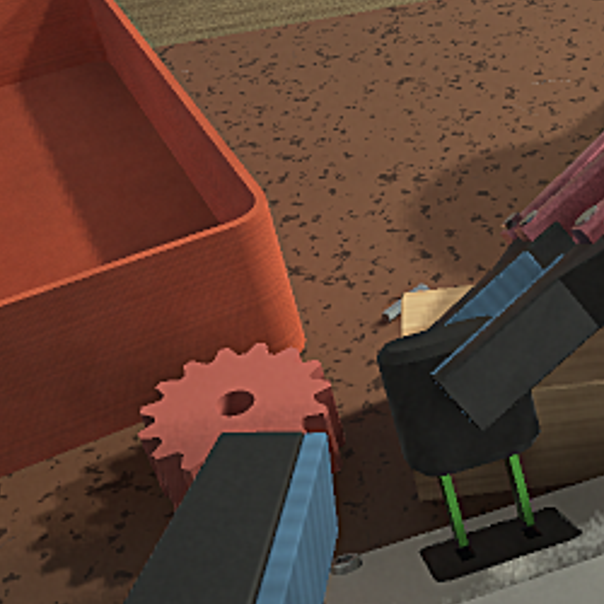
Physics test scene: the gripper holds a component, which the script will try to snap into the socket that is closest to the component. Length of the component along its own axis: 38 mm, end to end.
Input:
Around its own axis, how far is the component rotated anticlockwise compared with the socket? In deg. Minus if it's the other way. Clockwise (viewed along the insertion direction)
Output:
0.0

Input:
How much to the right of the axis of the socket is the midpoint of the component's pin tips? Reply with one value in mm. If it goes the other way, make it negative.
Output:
-0.2
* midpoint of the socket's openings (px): (498, 542)
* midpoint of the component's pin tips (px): (494, 532)
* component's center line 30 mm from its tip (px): (453, 376)
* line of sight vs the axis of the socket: 71.0°
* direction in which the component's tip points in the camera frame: [0.24, 0.95, 0.21]
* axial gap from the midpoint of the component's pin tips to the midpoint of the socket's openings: 2.1 mm
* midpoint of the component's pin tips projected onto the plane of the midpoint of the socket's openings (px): (497, 542)
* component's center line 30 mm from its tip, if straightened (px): (452, 376)
